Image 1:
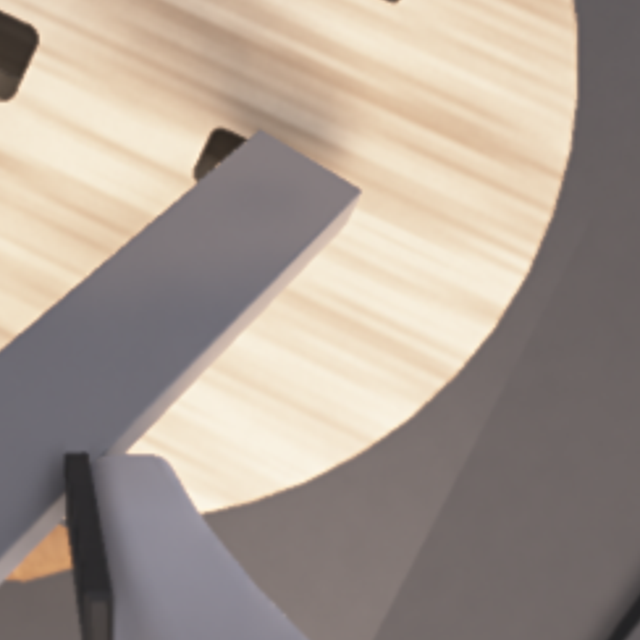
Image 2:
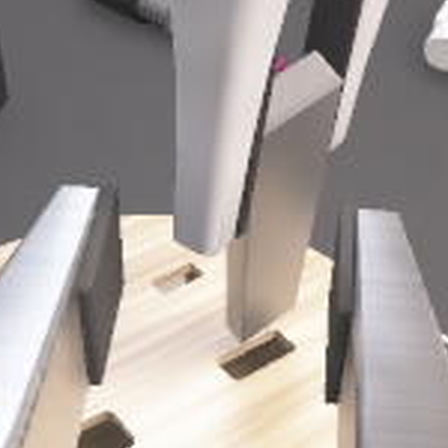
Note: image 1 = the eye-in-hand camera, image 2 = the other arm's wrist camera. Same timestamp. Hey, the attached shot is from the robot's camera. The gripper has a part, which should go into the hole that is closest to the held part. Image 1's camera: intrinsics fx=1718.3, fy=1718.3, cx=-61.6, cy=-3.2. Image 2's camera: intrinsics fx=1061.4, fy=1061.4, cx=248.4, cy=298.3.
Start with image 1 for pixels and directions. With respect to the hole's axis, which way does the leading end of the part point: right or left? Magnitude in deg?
24.4° right
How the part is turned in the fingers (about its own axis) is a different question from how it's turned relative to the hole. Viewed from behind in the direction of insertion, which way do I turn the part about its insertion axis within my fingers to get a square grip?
Anticlockwise
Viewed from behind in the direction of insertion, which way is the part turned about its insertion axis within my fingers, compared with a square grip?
Clockwise
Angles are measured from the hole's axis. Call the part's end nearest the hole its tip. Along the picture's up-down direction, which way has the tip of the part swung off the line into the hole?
Upward
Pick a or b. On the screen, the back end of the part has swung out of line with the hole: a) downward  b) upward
a
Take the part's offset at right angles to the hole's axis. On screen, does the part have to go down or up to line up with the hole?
Down
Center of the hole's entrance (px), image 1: (261, 179)
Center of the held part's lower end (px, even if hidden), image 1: (304, 174)
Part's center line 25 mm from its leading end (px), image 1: (196, 276)
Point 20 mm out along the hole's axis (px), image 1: (259, 217)
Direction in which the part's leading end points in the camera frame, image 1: [0.58, -0.31, 0.76]
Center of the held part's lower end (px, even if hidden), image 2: (260, 315)
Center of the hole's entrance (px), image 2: (256, 354)
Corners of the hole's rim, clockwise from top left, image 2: (213, 360), (275, 327), (298, 348), (235, 382)
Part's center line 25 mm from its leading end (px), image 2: (265, 270)
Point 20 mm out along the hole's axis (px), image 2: (258, 273)
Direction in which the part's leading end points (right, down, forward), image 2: [-0.02, 0.31, 0.95]
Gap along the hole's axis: 5.2 mm
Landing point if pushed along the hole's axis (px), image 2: (260, 335)
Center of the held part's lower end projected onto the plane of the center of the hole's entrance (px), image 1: (304, 165)
